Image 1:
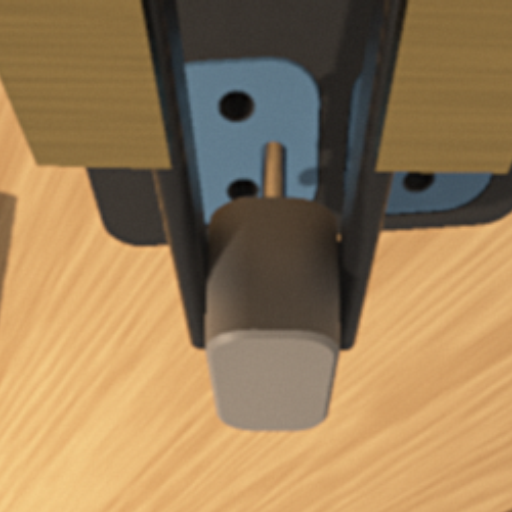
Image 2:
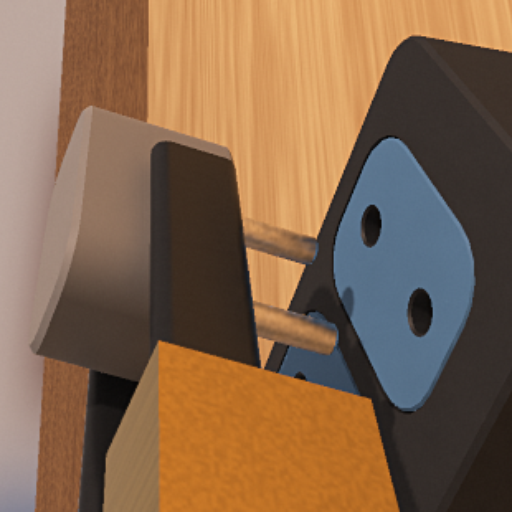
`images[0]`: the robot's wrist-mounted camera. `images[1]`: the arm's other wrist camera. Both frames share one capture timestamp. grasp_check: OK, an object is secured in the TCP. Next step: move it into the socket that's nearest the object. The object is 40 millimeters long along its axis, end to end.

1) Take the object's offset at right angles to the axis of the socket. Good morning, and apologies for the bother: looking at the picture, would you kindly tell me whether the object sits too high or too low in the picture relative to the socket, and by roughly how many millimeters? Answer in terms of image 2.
Too low, by 4.9 mm

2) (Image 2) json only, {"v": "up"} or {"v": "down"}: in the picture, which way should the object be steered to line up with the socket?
{"v": "up"}

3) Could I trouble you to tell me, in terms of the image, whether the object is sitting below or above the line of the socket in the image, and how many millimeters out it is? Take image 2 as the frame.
Below, 4.9 mm

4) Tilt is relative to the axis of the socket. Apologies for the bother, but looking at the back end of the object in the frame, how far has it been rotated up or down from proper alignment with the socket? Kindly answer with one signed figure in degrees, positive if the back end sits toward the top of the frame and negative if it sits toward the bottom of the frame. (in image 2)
+9°

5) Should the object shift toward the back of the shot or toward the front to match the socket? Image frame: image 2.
Toward the front

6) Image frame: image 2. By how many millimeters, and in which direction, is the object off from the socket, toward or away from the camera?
2.7 mm away from the camera

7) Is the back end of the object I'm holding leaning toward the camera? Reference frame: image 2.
No.
